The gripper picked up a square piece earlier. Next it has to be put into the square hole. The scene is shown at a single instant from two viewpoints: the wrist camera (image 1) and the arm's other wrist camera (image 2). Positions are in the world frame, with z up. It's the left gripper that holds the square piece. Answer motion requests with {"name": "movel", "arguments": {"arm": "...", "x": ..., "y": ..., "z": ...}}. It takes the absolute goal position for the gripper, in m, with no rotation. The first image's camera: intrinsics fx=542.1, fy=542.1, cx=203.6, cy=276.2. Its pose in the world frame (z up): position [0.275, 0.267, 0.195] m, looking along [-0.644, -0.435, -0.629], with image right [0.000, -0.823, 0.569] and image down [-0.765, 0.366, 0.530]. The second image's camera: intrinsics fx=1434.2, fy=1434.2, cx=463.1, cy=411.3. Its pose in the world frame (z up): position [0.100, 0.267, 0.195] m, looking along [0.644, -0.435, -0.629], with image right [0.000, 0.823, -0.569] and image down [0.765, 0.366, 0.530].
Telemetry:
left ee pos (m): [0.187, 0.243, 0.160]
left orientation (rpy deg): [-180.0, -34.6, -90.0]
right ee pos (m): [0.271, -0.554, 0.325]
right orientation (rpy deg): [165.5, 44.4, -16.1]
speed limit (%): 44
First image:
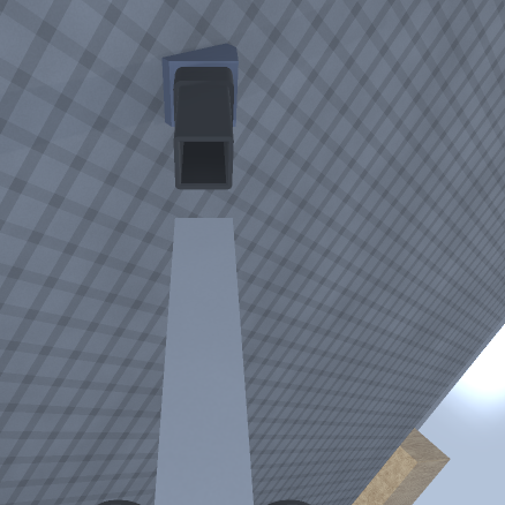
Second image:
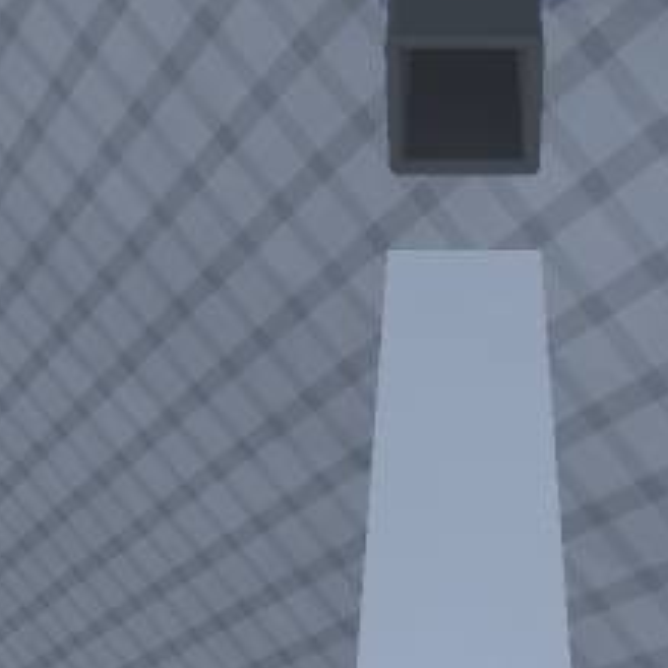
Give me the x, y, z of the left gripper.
[0.187, 0.243, 0.160]
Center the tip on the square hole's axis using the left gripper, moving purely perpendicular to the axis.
{"name": "movel", "arguments": {"arm": "left", "x": 0.187, "y": 0.243, "z": 0.160}}
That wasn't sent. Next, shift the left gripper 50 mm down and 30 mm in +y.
{"name": "movel", "arguments": {"arm": "left", "x": 0.187, "y": 0.273, "z": 0.110}}
